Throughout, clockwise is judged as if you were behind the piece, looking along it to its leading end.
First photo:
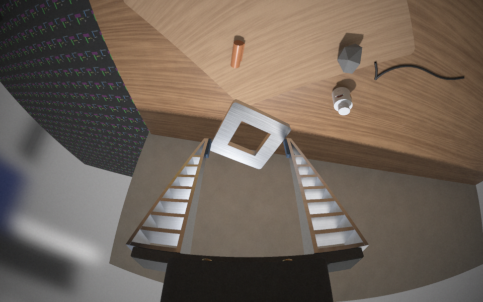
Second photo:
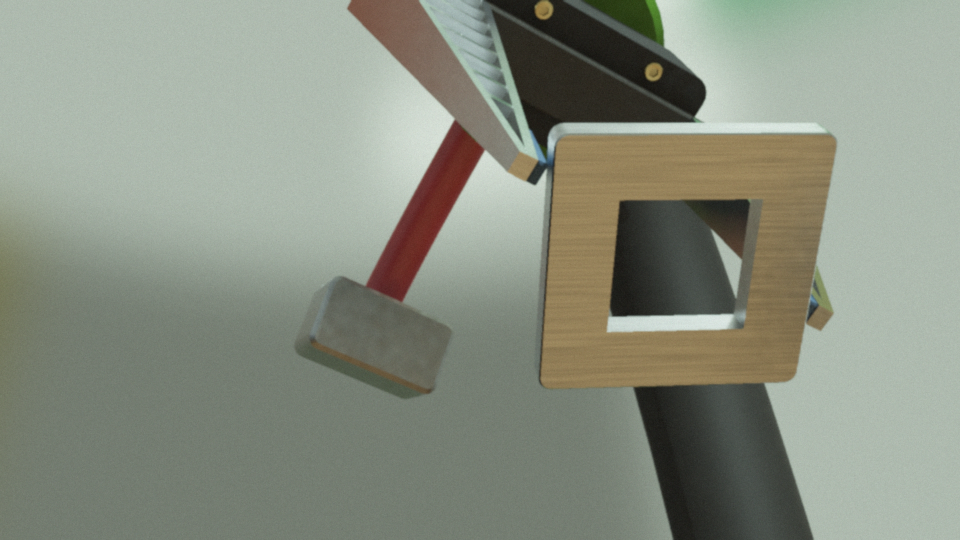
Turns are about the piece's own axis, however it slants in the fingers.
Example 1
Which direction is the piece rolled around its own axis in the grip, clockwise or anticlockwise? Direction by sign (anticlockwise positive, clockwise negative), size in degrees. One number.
-27.8
